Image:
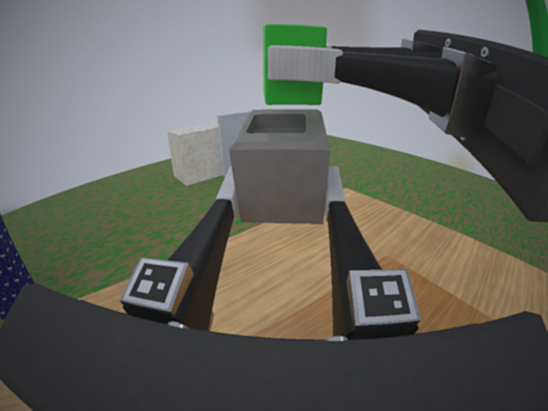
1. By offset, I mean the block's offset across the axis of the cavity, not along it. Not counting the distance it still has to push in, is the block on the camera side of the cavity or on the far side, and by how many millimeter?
On the far side, 3.7 mm.
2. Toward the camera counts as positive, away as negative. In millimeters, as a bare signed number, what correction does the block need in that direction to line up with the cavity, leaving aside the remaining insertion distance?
3.7
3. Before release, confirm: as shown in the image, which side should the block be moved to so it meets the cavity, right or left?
Left
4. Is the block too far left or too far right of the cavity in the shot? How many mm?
Right, 6.4 mm
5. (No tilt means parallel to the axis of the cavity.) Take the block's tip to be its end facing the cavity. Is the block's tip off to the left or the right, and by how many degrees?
The left, 3°
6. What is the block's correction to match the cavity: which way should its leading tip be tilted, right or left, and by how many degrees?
Right, 3 degrees
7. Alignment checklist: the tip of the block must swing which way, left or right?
right
